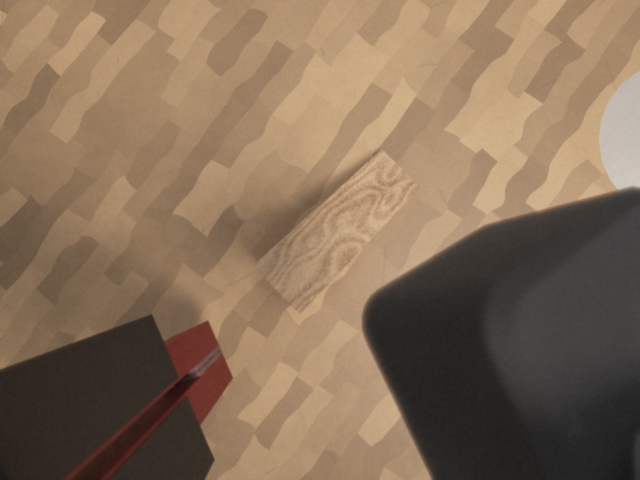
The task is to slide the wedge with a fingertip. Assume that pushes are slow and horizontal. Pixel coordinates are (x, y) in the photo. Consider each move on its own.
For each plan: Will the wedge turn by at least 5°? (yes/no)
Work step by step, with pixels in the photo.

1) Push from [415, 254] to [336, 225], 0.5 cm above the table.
Center of mass: [326, 241]
Looking along the push, its line passes 0.9 cm right of the center of mass.
Pushing on the right turns it counterclockwise.
Answer: yes

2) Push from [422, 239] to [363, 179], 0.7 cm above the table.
Center of mass: [326, 241]
Looking along the push, its line passes 3.5 cm right of the center of mass.
Pushing on the right turns it counterclockwise.
Answer: yes

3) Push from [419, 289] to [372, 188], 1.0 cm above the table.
Center of mass: [326, 241]
Looking along the push, its line passes 3.2 cm right of the center of mass.
Pushing on the right turns it counterclockwise.
Answer: yes

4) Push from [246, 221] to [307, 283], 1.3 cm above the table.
Center of mass: [326, 241]
Looking along the push, its line passes 2.1 cm right of the center of mass.
Pushing on the right turns it counterclockwise.
Answer: yes

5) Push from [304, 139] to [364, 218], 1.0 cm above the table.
Center of mass: [326, 241]
Looking along the push, its line passes 2.1 cm left of the center of mass.
Pushing on the left turns it clockwise.
Answer: yes

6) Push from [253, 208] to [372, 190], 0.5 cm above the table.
Center of mass: [326, 241]
Looking along the push, its line passes 2.2 cm left of the center of mass.
Pushing on the left turns it clockwise.
Answer: yes

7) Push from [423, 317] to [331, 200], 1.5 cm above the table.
Center of mass: [326, 241]
Looking along the push, its line passes 1.4 cm right of the center of mass.
Pushing on the right turns it counterclockwise.
Answer: yes
